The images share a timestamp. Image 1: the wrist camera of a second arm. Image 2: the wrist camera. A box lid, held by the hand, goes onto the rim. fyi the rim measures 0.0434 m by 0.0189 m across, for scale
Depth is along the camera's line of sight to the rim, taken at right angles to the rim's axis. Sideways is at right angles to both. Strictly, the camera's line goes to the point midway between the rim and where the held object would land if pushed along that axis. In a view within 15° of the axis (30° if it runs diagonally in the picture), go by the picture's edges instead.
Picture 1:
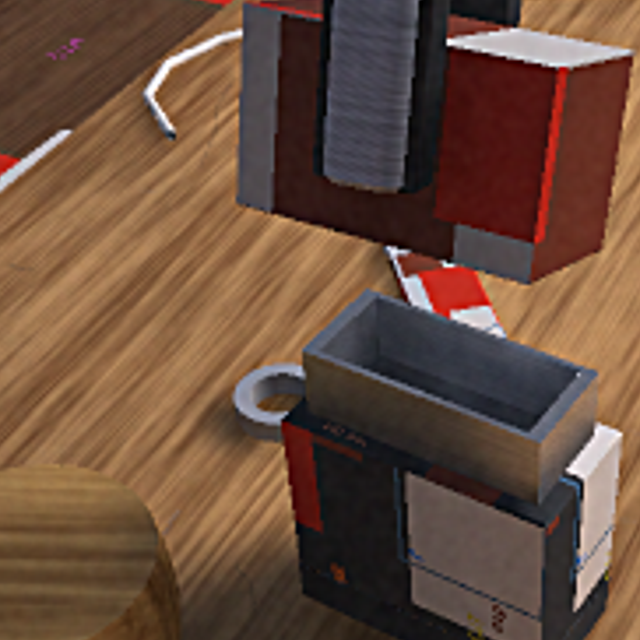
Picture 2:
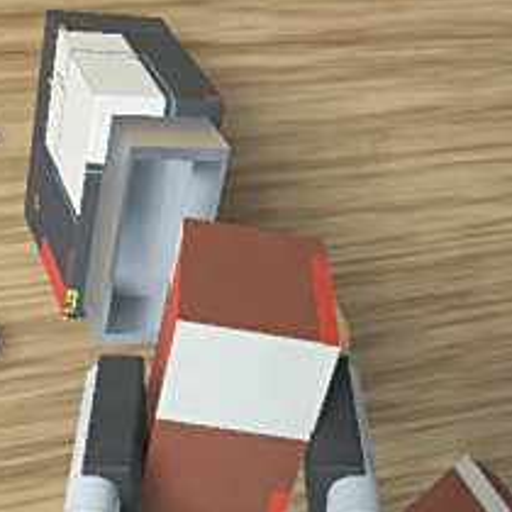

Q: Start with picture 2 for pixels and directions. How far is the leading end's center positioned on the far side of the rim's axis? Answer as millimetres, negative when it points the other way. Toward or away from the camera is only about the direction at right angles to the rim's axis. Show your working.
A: Picture 2: leading end at (225, 341), rim at (161, 250)
Picture 1: leading end at (418, 227), rim at (448, 361)
Let g be the gap along the axis, d the offset away from picture 2's camera, and s the offset to the right in picture 2
s ≈ 2.1 mm
In picture 2 it looks 18.9 mm out along the axis: 0.61 g + 0.79 d - 0.01 s = 18.9
In picture 1 it looks 18.8 mm out along the axis: 0.78 g - 0.01 d - 0.63 s = 18.8
Solving: g = 25.8 mm, d = 4.0 mm
Answer: 4.0
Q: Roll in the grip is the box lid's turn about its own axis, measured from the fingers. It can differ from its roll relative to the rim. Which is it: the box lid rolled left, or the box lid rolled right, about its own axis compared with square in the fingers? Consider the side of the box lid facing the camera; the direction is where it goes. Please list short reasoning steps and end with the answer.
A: Across its leading end, its midline runs from (159, 331) to (290, 352)
Square in the fingers, that would run from (158, 341) to (292, 341)
So it's rolled about 11° right
Answer: right
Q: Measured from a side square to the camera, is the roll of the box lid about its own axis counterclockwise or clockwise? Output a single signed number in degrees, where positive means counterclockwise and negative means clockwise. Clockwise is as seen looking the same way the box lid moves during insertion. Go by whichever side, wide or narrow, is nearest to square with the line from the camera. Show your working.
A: Across its leading end, its midline runs from (159, 331) to (290, 352)
Square to the camera, that would run from (158, 342) to (292, 341)
So it's rolled about 12° clockwise
Answer: -12
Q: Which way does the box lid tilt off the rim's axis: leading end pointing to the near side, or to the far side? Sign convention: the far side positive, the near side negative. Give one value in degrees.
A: 8
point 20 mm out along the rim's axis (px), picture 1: (446, 253)
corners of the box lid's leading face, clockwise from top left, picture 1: (236, 204), (327, 179), (602, 251), (528, 286)
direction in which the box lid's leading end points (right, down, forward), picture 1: [-0.10, 0.87, 0.48]
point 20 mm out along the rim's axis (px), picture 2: (194, 312)
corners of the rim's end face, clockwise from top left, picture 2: (130, 146), (230, 148), (188, 340), (97, 345)
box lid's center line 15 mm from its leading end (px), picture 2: (225, 401)
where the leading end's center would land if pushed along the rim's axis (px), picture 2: (179, 259)
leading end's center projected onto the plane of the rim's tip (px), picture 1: (424, 370)
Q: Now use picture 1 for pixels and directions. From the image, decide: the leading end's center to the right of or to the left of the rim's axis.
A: left
